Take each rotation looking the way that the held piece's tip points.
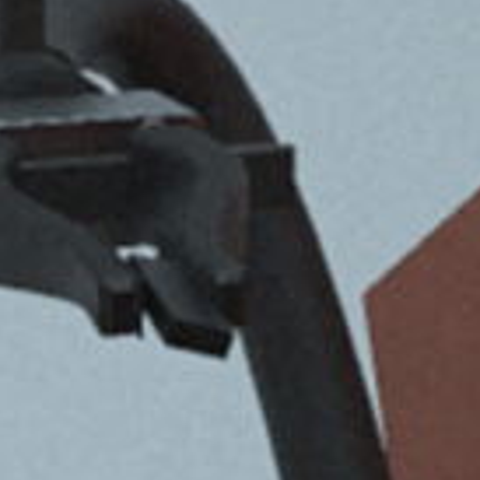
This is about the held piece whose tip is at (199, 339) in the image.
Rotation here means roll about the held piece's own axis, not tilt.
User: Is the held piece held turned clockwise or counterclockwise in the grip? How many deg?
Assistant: Counterclockwise, 18°
